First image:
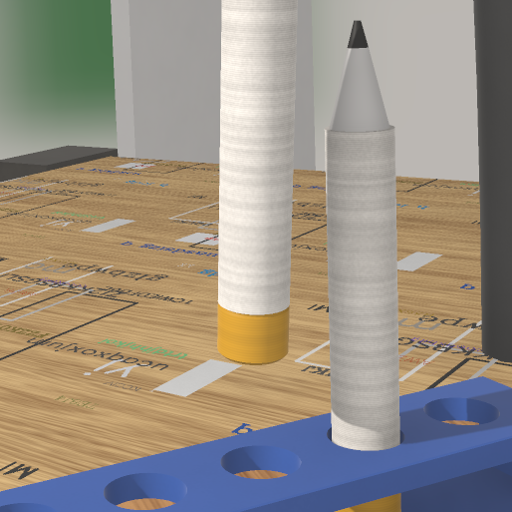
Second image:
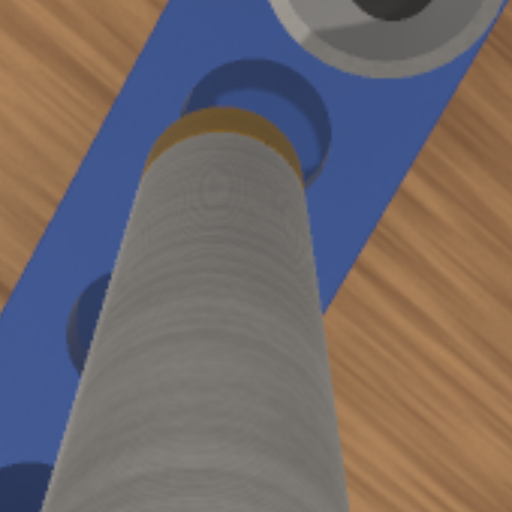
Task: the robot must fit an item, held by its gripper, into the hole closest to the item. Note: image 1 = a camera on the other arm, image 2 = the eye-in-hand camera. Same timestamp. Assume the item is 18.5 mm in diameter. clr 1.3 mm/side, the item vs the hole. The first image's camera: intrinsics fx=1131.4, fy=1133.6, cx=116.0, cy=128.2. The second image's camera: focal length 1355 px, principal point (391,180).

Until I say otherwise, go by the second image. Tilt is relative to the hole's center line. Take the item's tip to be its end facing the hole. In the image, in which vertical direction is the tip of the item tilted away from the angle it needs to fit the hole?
Up

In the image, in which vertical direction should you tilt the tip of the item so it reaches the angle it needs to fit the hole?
Down

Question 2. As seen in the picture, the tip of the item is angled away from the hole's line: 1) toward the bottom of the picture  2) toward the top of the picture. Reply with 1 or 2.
2

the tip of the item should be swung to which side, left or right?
right

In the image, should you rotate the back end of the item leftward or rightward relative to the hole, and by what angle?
Leftward, 4.6°

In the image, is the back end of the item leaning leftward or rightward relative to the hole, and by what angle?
Rightward, 4.6°

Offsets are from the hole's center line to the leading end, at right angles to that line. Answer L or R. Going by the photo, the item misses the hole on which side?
L
